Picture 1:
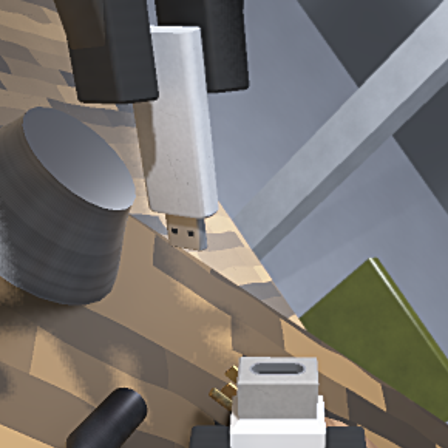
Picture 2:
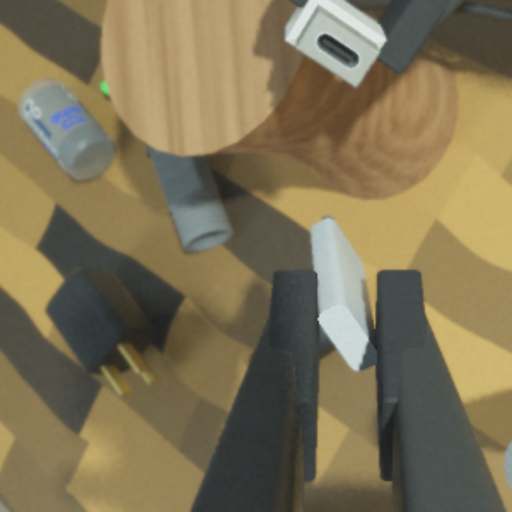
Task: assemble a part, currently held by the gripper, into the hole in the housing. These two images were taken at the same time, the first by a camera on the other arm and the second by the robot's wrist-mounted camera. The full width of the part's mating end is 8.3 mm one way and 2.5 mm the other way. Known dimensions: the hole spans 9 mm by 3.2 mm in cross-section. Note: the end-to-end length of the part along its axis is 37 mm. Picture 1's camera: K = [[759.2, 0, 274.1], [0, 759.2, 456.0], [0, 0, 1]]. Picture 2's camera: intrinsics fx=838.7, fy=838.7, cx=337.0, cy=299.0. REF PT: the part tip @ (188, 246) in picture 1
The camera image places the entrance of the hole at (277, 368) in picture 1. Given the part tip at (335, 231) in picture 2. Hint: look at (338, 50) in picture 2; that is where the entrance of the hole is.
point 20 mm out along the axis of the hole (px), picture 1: (278, 261)
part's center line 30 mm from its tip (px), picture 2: (346, 314)
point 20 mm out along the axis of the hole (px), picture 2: (343, 77)
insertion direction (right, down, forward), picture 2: [-0.04, -0.48, 0.87]
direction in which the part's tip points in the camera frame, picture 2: [-0.07, -0.54, 0.84]
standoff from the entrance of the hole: 9.4 mm
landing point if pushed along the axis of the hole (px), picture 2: (333, 212)
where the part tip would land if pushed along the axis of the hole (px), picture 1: (191, 290)
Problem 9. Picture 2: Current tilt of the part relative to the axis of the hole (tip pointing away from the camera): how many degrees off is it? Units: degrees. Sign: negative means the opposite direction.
-3.6
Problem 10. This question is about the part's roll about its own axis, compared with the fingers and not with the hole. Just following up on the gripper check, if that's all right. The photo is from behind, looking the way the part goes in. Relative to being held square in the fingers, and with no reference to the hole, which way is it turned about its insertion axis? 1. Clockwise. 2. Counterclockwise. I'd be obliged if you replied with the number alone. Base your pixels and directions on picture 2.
2
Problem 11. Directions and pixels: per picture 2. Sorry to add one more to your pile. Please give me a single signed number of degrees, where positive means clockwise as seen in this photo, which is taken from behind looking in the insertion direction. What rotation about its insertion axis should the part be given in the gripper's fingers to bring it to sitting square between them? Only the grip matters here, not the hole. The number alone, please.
29.1
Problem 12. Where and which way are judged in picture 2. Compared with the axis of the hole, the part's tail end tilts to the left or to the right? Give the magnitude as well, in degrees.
right, 0.9 degrees
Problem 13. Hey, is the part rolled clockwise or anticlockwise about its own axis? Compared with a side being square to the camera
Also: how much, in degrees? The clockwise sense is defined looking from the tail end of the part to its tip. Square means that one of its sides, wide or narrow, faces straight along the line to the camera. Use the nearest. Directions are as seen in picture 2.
anticlockwise, 22.8 degrees
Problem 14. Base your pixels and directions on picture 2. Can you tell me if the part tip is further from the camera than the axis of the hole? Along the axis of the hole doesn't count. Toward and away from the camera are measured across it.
yes
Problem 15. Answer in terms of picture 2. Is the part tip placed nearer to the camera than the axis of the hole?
no
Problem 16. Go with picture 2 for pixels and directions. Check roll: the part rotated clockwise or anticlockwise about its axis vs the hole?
clockwise
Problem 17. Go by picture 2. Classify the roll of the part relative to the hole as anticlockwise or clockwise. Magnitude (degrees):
clockwise, 26.7 degrees
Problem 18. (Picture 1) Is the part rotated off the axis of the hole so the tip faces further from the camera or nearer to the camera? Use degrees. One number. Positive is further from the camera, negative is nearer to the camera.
-2.4
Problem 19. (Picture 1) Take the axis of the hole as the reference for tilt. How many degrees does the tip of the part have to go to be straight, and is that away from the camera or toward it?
2.4°, away from the camera
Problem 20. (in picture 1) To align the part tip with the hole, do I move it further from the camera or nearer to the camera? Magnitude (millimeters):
nearer, 29.2 mm
